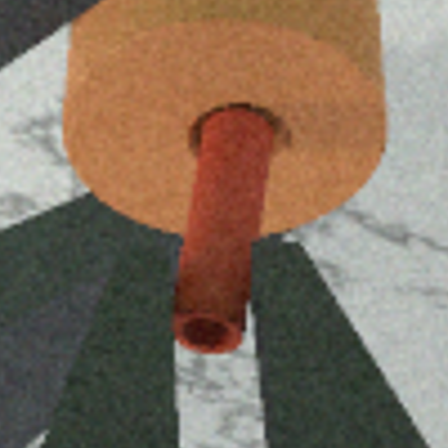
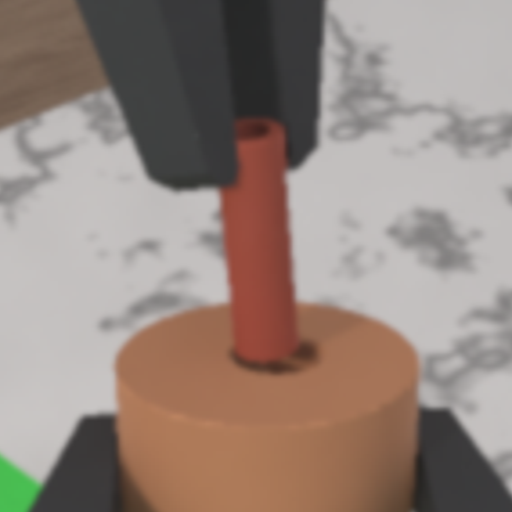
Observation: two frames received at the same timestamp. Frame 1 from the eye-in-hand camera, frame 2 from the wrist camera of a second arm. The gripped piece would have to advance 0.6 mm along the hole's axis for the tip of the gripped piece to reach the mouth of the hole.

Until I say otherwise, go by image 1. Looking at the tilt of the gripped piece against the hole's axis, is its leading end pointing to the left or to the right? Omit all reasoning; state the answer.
right
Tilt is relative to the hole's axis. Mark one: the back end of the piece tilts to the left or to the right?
left
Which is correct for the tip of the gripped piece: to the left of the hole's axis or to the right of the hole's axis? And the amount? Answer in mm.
0 mm
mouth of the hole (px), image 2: (277, 353)
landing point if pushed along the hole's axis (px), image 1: (238, 129)
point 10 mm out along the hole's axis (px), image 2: (277, 263)
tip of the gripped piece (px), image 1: (238, 133)
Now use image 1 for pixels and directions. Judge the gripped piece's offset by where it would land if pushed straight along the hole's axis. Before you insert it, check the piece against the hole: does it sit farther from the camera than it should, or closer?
Closer
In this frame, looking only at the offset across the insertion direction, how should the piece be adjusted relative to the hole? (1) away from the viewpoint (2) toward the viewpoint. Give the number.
1
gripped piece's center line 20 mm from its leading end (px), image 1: (211, 300)
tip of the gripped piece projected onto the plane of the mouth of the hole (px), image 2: (266, 349)
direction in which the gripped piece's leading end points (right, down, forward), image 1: [0.17, -0.78, 0.61]
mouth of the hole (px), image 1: (239, 139)
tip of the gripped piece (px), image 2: (266, 344)
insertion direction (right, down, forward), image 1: [0.05, -0.77, 0.63]
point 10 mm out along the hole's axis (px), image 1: (239, 218)
